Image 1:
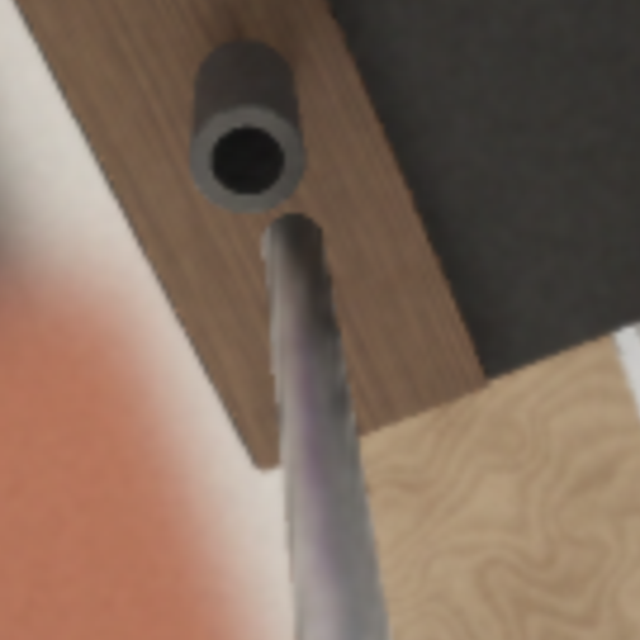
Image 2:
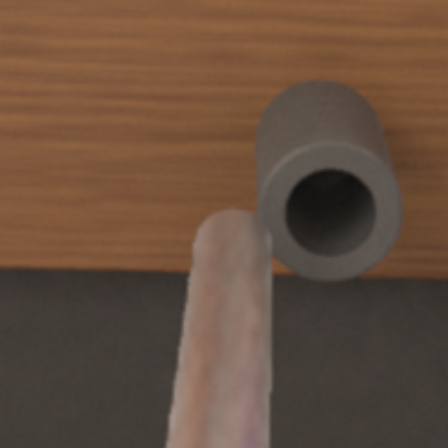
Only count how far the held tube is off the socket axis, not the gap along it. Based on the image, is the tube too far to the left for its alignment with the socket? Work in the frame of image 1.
No
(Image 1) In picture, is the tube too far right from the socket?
Yes
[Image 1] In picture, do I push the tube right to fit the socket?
No
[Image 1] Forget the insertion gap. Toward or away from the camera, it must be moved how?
Toward the camera
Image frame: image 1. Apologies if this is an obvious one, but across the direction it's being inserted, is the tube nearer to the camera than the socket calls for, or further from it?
further
